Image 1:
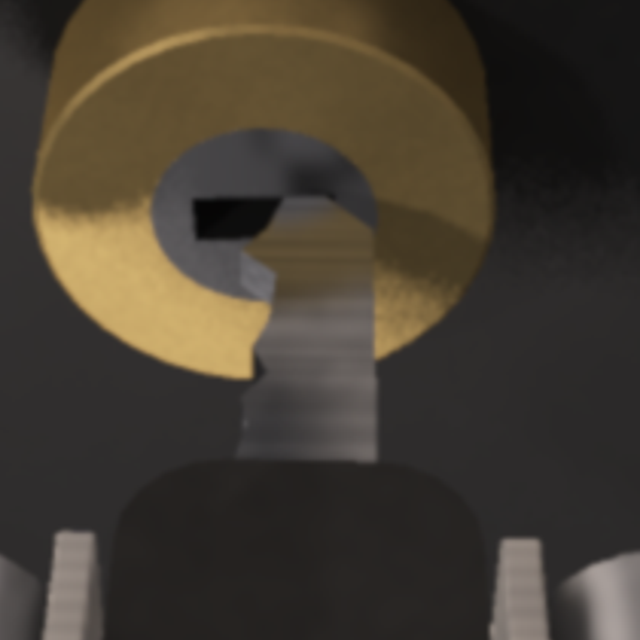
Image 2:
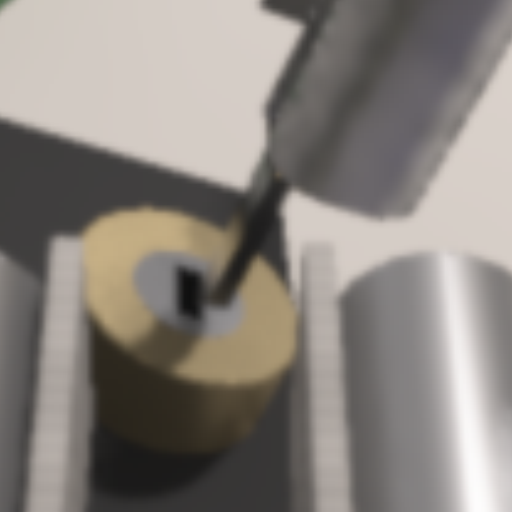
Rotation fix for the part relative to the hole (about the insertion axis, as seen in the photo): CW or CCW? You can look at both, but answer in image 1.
CCW
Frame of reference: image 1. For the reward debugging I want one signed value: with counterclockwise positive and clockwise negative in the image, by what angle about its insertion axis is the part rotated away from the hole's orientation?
-3°
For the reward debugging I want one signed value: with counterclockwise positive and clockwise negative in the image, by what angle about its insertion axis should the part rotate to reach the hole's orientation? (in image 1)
3°
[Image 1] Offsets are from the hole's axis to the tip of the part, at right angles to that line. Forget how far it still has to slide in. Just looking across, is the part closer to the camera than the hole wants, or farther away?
closer
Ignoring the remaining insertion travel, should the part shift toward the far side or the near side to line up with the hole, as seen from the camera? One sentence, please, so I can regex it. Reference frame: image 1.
It should shift toward the far side.
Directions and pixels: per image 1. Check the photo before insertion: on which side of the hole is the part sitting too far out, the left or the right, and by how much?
The right, 2.5 mm
